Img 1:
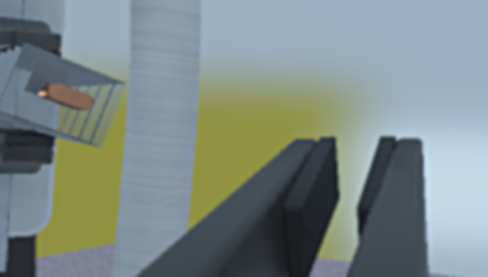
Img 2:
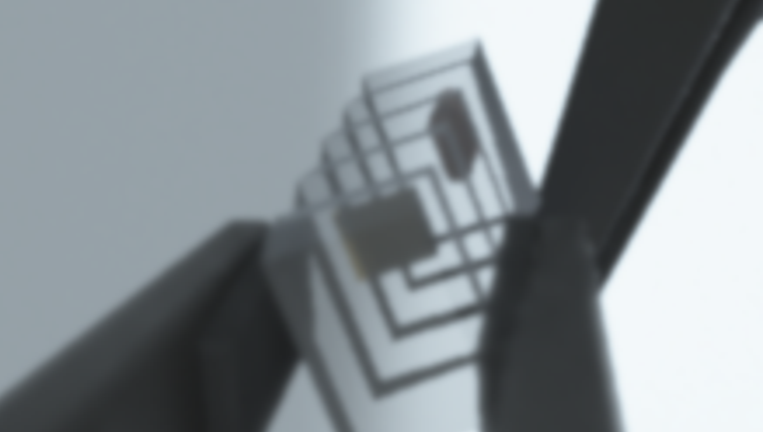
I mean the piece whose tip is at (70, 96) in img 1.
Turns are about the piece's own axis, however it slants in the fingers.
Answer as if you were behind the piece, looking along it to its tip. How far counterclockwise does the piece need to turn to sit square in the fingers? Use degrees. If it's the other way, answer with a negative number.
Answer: -18
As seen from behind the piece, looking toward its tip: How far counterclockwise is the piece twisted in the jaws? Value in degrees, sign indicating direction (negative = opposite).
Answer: 18
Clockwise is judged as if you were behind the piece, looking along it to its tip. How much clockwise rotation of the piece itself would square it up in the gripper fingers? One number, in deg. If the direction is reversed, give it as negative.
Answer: 18
